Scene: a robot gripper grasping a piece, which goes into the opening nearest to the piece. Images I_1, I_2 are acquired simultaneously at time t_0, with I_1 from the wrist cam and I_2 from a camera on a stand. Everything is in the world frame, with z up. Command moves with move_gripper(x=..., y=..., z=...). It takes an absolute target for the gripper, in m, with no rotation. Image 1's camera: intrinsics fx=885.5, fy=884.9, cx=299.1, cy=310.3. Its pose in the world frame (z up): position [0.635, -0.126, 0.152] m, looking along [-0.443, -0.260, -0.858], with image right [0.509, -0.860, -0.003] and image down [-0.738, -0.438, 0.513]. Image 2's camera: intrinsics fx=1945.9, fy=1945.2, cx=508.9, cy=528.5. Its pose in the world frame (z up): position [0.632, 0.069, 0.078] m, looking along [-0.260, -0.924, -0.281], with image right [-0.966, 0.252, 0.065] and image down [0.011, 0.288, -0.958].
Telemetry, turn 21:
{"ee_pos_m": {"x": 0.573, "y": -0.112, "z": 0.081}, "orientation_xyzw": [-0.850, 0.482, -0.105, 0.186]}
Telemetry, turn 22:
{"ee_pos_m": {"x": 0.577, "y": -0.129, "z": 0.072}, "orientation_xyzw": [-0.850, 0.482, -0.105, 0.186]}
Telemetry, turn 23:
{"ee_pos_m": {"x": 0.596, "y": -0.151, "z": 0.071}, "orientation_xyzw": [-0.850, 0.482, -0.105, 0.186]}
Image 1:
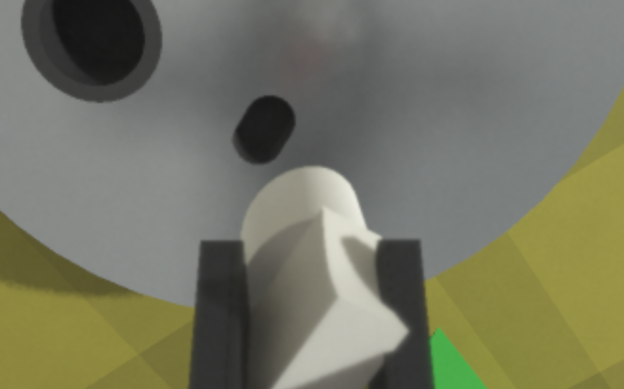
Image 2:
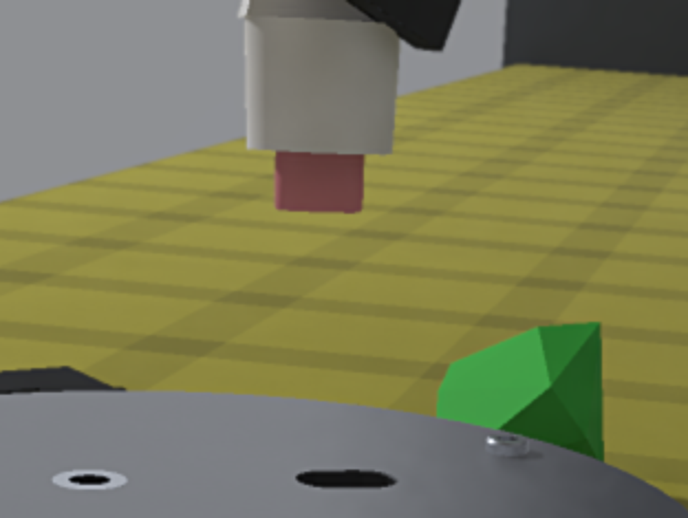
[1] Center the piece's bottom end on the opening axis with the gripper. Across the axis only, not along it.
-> move_gripper(x=0.592, y=-0.147, z=0.071)
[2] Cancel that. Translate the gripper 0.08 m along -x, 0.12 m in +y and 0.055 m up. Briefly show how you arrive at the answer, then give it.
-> Now at {"x": 0.596, "y": -0.151, "z": 0.071}
Move by {"x": -0.080, "y": 0.120, "z": 0.055}
x: 0.596 - 0.080 = 0.516
y: -0.151 + 0.120 = -0.031
z: 0.071 + 0.055 = 0.126
So: move_gripper(x=0.516, y=-0.031, z=0.126)
